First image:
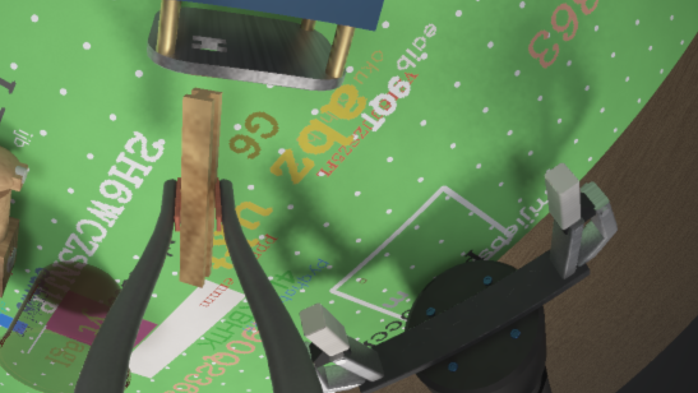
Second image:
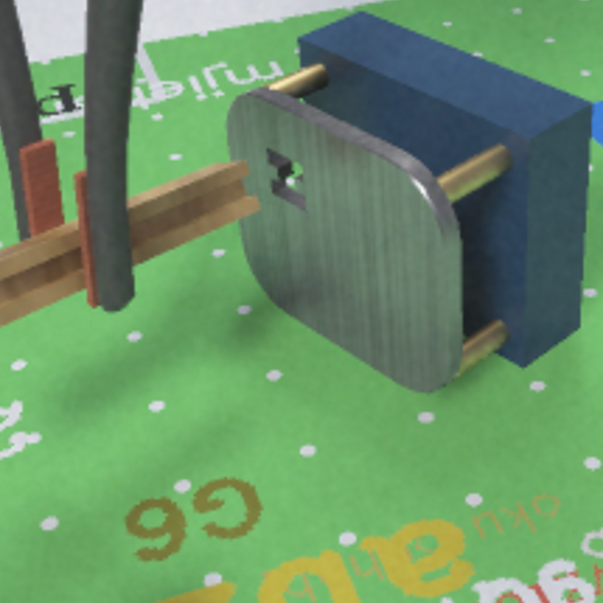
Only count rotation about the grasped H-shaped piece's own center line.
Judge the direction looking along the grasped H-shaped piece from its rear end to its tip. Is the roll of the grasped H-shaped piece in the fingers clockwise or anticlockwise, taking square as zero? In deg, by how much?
22° anticlockwise
